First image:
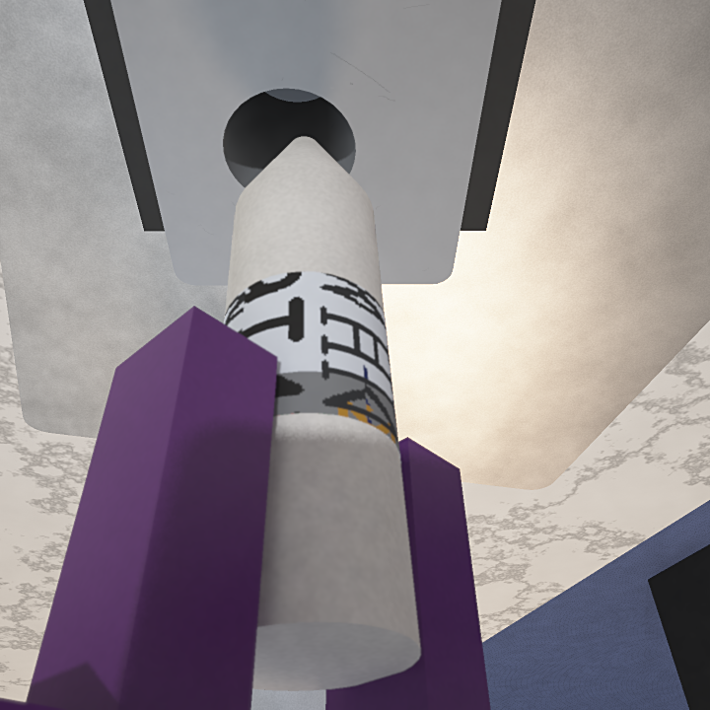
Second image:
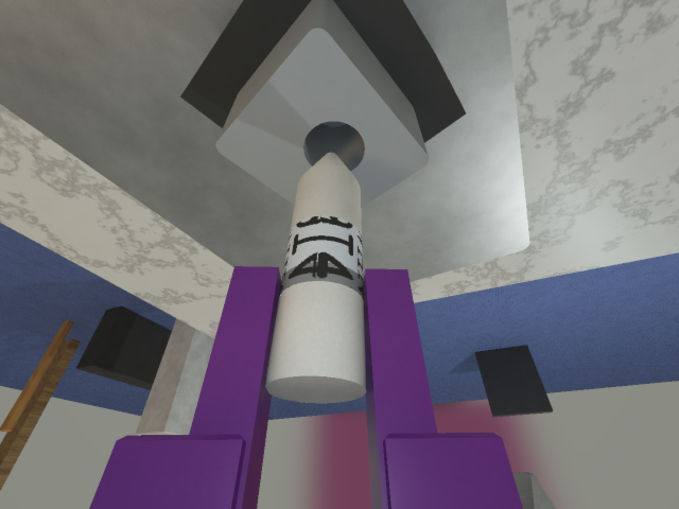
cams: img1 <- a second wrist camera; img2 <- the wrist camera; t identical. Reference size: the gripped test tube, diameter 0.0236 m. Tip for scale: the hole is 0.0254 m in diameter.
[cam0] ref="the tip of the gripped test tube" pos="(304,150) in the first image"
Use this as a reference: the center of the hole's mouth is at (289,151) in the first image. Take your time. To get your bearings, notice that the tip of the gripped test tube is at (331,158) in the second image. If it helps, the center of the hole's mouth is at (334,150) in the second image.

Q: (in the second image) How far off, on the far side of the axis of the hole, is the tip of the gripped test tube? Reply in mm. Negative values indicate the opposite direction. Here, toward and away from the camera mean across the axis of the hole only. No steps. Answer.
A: 2.9
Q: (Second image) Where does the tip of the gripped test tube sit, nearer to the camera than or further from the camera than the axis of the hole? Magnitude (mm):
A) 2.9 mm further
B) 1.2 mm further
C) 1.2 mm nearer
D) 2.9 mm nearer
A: A
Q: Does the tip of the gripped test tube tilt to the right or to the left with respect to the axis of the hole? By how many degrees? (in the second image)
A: 1° right
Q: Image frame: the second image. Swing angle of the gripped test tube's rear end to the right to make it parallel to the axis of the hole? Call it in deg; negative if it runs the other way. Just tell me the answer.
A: 1
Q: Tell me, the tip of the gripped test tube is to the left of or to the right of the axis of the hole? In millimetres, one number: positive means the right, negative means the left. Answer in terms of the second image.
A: -1.2
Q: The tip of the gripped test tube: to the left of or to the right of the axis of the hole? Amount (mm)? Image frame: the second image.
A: 1.2 mm left
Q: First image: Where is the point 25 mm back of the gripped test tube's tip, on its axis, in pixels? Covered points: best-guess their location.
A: (304,236)
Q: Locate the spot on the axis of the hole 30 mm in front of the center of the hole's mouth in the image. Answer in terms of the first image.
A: (284,254)
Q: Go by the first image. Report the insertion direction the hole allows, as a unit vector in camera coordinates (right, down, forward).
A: [-0.03, -0.76, 0.65]
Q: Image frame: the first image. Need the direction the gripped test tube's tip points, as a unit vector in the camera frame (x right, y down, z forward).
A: [-0.05, -0.77, 0.64]
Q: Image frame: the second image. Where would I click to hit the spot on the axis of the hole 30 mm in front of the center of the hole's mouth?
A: (333,199)
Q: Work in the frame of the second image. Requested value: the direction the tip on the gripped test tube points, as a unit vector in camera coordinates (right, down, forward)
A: [0.01, -0.78, 0.62]
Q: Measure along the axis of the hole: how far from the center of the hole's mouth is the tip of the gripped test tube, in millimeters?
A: 1.6 mm
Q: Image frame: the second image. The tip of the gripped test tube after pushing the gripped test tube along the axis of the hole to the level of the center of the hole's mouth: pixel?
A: (331,156)
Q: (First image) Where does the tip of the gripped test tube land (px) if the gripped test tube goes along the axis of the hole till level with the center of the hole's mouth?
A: (304,145)
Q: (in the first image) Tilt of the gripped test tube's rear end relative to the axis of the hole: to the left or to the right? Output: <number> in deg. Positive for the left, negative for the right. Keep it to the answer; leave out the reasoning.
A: -1
